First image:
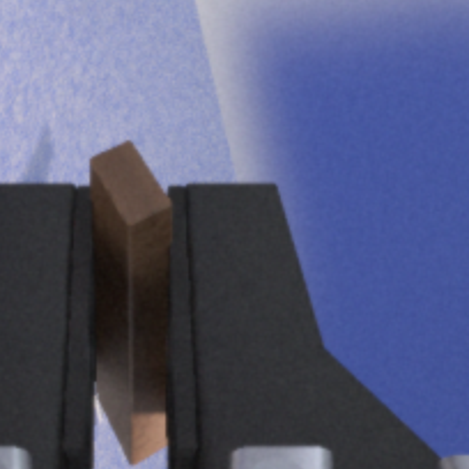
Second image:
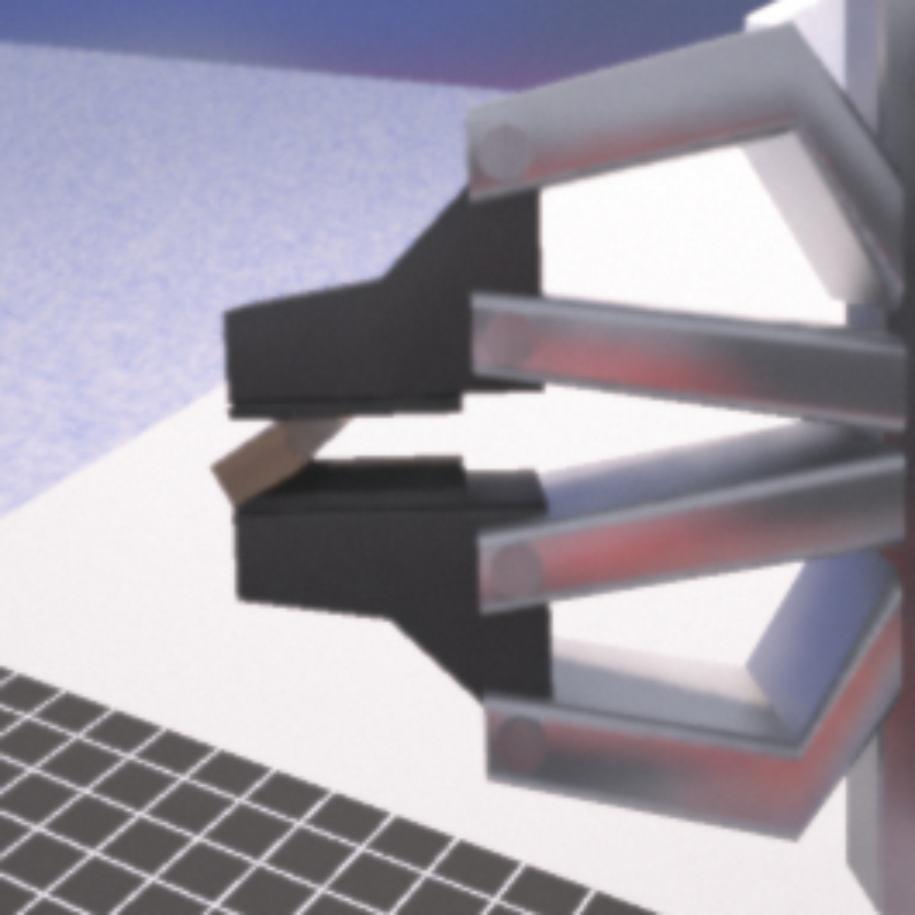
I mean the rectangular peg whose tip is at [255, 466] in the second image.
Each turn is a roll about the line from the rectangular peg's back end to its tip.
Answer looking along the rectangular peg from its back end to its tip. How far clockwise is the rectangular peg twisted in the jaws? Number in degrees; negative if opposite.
+28
